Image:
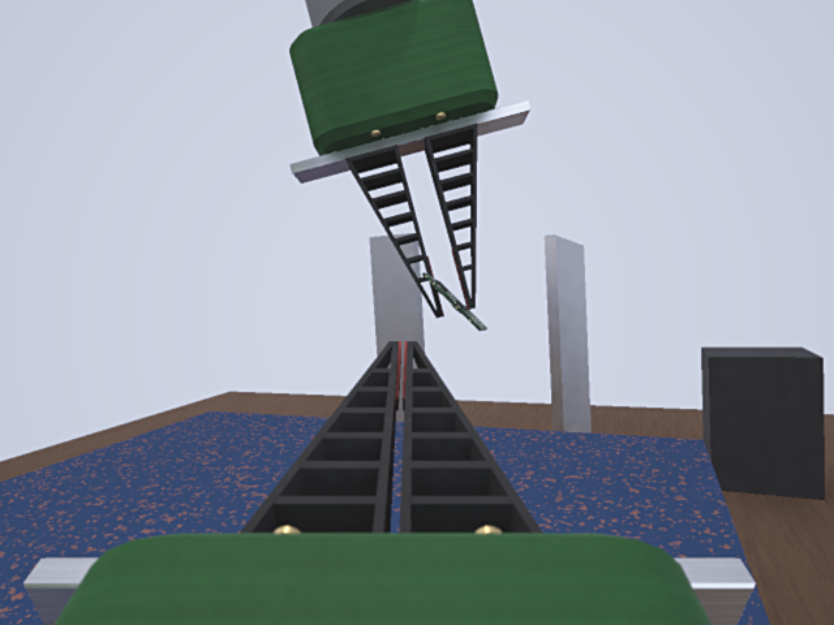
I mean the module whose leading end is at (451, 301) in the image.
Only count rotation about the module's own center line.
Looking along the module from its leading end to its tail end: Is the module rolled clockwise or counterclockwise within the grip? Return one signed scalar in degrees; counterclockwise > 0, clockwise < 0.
30
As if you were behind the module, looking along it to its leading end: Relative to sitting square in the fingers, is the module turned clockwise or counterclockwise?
Clockwise
